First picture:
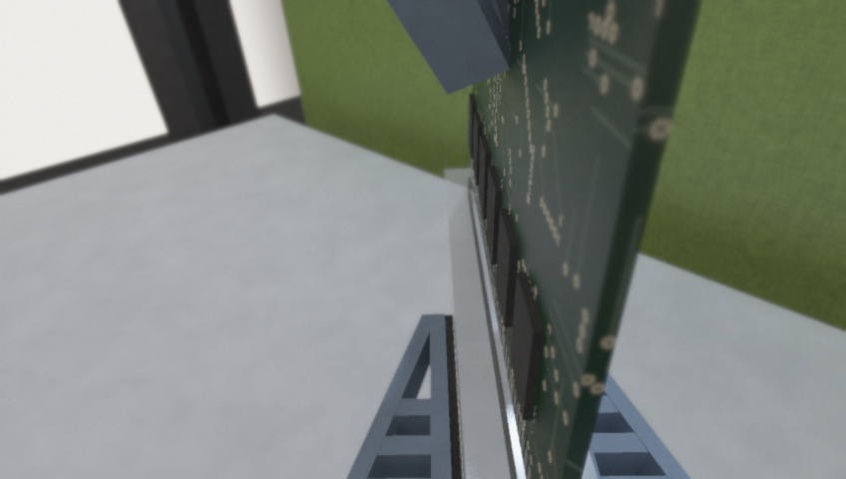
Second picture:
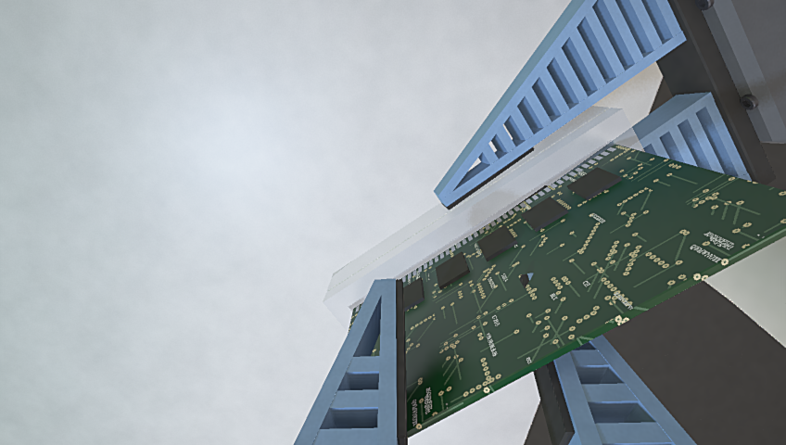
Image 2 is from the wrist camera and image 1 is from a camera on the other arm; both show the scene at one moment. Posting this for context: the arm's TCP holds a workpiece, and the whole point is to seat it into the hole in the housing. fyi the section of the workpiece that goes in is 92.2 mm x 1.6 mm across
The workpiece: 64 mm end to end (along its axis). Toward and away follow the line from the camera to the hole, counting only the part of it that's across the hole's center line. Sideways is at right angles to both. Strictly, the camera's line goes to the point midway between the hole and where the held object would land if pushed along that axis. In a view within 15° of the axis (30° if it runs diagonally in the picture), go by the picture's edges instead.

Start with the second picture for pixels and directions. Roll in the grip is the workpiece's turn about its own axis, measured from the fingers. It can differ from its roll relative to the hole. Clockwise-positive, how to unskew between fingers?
+31.8°
